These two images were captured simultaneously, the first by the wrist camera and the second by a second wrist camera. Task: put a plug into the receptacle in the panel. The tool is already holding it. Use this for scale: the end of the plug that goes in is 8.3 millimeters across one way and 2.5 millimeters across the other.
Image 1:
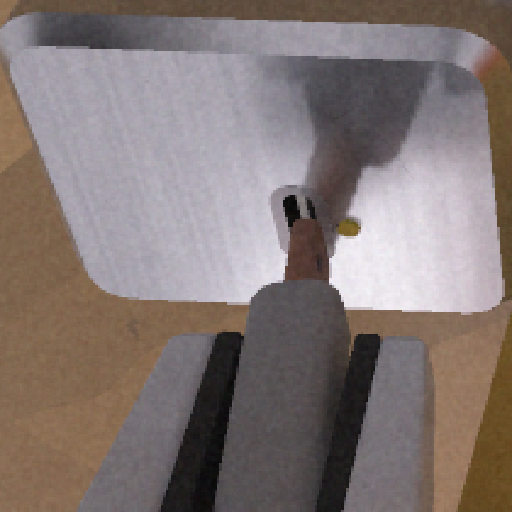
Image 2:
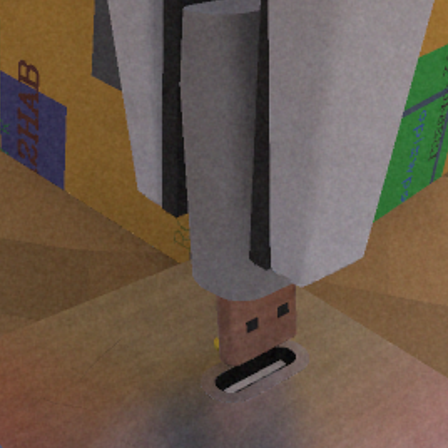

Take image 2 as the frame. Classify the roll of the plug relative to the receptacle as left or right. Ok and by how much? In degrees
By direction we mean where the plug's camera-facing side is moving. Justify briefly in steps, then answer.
Across its leading end, its midline runs from [224, 365] to [292, 329]
Matched to the receptacle, that would run from [223, 364] to [292, 330]
So it's rolled about 1° right
Answer: Right, 1 deg

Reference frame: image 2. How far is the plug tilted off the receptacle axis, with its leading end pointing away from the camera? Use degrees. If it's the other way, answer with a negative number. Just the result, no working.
-6

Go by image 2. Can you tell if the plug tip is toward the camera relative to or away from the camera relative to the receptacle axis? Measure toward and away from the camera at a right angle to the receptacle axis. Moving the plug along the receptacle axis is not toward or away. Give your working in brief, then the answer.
Image 2: leading end at [259, 346], receptacle at [256, 369]
Image 1: leading end at [312, 245], receptacle at [303, 225]
Let g be the gap along the axis, d the offset away from image 2's camera, and s the offset to the right in image 2
s ≈ 0.1 mm
In image 2 it looks 1.9 mm out along the axis: 0.79 g + 0.61 d = 1.9
In image 1 it looks 1.3 mm across the axis (right is positive): 0.9 d - 0.44 s = 1.3
Solving: g = 1.3 mm, d = 1.5 mm
Answer: Away
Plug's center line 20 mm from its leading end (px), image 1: [281, 466]
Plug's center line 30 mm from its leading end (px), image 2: [244, 5]
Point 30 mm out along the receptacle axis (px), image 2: [275, 35]
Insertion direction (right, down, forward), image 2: [-0.03, 0.93, 0.37]
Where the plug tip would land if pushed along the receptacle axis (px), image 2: [258, 358]
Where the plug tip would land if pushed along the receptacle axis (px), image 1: [315, 233]
